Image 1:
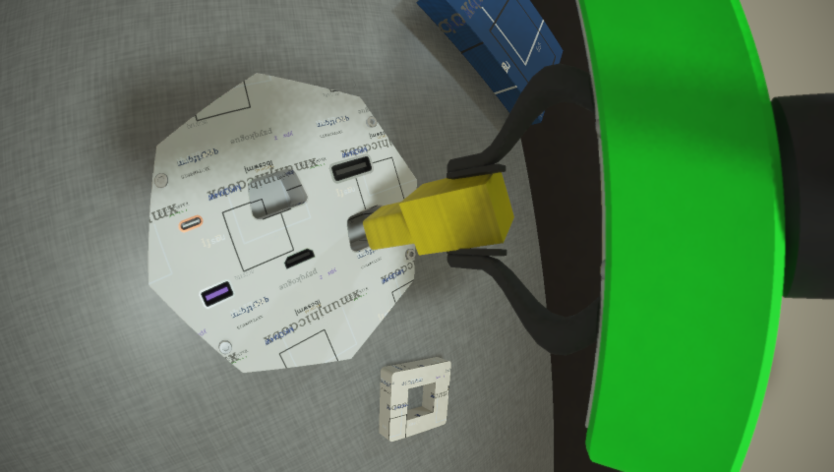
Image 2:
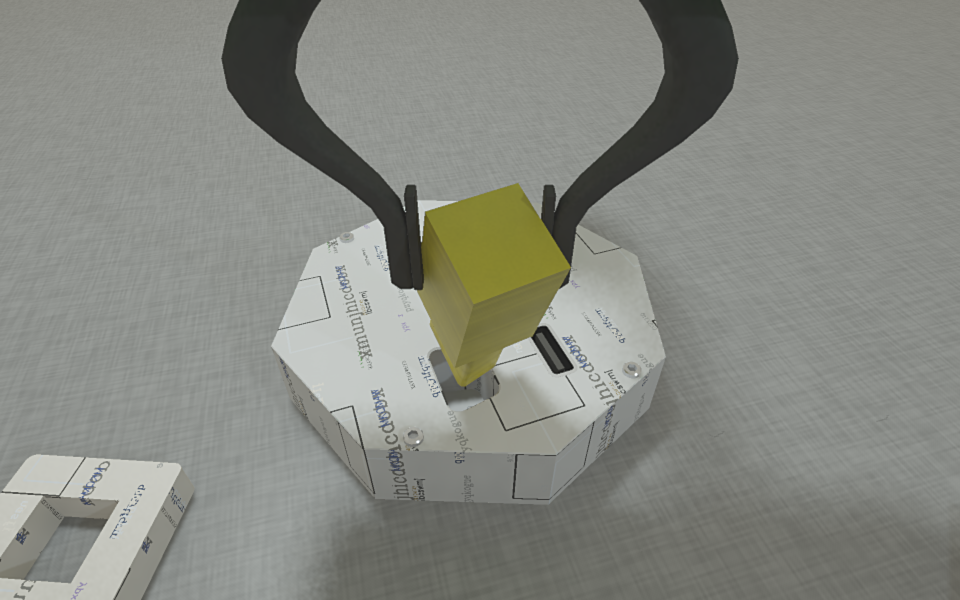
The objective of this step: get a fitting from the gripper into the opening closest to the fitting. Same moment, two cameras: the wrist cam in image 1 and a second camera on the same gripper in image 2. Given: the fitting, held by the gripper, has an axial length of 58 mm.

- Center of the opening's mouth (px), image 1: (370, 227)
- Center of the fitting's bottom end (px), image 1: (377, 226)
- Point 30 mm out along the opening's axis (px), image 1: (408, 225)
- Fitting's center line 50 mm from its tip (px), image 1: (481, 206)
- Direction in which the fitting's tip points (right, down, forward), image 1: [-0.85, 0.15, 0.51]
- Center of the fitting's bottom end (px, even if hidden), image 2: (463, 347)
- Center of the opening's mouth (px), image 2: (464, 373)
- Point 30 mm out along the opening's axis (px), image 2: (462, 301)
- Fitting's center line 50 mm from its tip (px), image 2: (490, 260)
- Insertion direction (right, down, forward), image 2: [0.00, 0.75, 0.67]
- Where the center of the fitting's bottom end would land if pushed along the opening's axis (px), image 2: (464, 368)
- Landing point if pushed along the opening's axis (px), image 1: (366, 227)

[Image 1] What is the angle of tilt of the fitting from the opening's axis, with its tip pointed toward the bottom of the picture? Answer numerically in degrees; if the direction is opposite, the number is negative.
+7

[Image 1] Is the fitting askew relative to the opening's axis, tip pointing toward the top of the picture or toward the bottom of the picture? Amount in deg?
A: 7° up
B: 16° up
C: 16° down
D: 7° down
D

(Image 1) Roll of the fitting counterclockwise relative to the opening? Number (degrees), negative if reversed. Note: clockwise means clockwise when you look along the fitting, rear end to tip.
+7

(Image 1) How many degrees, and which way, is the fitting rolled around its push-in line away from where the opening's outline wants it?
7° counterclockwise.

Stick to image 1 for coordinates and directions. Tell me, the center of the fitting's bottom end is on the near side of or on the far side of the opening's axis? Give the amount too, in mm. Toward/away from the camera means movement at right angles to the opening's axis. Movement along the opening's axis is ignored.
Near side, 1.9 mm

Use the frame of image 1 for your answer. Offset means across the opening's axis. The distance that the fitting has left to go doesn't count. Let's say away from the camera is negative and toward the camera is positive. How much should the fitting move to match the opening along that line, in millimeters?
-1.9 mm

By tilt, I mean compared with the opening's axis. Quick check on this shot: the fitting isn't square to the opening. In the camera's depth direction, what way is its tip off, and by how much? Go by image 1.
Toward the camera, 21°

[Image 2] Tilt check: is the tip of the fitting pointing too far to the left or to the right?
left

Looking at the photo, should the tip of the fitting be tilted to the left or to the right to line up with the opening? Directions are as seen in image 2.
To the right.

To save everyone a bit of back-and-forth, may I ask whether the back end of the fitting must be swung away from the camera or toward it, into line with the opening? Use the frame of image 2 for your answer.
Away

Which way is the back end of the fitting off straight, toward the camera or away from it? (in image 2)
Toward the camera, by 21°.
